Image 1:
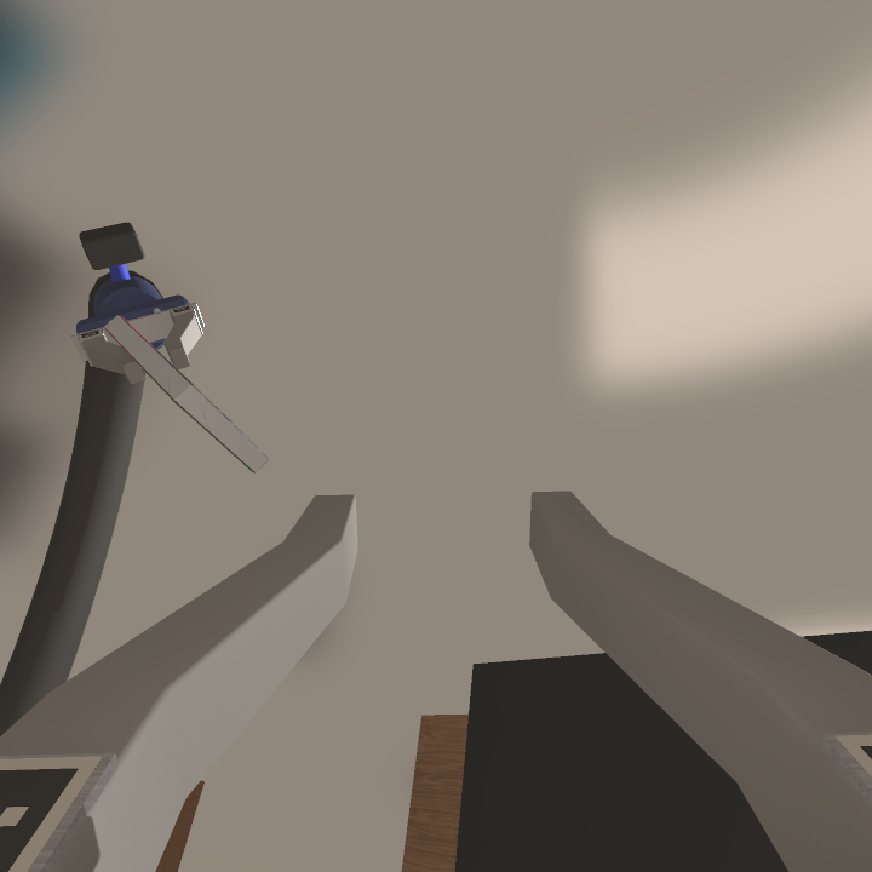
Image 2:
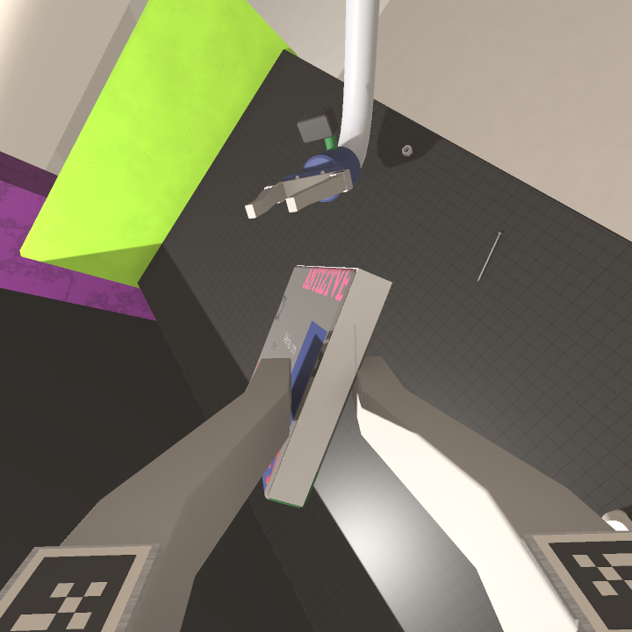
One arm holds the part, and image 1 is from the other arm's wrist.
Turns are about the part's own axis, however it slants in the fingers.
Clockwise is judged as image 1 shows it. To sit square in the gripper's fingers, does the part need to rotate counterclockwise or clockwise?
clockwise

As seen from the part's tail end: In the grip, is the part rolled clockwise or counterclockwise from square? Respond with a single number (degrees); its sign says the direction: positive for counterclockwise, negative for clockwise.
-22

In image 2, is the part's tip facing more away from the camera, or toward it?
away

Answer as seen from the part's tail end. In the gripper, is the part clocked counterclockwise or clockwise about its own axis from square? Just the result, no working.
clockwise
